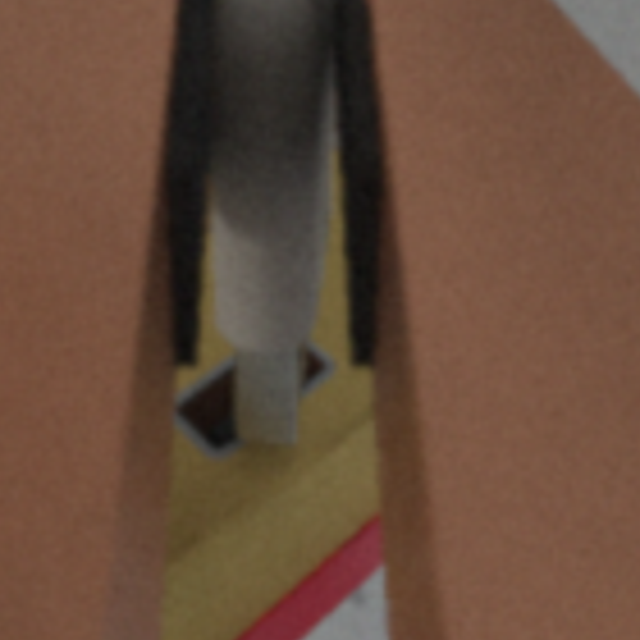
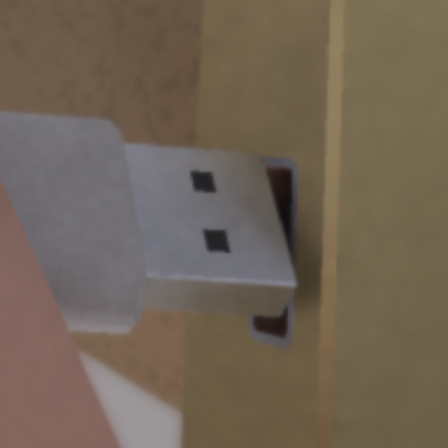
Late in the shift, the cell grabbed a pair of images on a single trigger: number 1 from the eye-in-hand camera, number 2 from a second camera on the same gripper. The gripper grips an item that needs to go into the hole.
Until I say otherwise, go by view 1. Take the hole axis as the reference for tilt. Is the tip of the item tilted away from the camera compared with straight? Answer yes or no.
no
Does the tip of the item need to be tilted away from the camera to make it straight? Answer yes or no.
yes
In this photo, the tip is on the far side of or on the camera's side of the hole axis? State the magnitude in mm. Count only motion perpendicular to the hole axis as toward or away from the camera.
Far side, 0.4 mm
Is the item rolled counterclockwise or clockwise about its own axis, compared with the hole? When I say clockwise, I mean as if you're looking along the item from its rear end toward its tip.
Counterclockwise
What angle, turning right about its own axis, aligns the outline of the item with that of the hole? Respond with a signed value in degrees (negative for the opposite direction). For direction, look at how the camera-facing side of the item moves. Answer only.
-38
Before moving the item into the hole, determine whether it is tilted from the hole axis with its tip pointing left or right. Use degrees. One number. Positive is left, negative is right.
-9
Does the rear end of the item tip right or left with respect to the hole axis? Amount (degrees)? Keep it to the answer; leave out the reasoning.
Left, 9°
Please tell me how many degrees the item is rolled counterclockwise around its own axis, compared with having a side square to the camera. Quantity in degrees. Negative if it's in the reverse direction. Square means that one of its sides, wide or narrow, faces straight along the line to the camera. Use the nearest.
-7
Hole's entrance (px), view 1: [252, 387]
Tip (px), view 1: [274, 382]
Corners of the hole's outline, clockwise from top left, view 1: [171, 409], [285, 326], [329, 367], [216, 454]
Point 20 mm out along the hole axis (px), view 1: [290, 213]
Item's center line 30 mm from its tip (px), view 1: [274, 78]
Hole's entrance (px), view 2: [273, 249]
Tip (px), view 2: [272, 232]
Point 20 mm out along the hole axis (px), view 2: [37, 223]
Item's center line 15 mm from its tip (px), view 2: [85, 220]
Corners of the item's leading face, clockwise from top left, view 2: [263, 151], [299, 285], [281, 319], [247, 185]
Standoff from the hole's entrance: 0.8 mm
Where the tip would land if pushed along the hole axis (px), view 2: [281, 233]
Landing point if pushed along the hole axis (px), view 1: [273, 388]
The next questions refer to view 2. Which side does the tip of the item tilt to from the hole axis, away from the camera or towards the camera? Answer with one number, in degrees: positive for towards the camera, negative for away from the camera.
9
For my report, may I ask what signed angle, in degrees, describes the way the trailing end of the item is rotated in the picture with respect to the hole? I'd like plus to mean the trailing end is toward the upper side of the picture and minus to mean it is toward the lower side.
-2°
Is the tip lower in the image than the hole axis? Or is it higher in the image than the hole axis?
Higher
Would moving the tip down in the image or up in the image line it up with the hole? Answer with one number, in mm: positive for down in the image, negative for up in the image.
1.2
